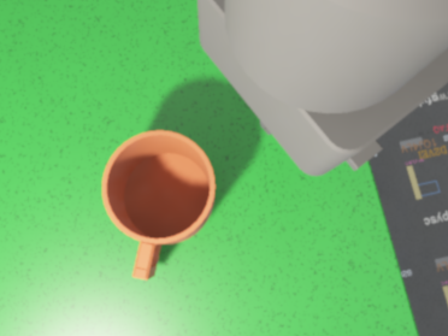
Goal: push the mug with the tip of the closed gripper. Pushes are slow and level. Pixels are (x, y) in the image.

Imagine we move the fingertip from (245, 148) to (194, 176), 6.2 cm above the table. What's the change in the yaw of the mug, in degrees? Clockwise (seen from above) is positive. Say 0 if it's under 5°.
0

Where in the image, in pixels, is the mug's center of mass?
(162, 199)
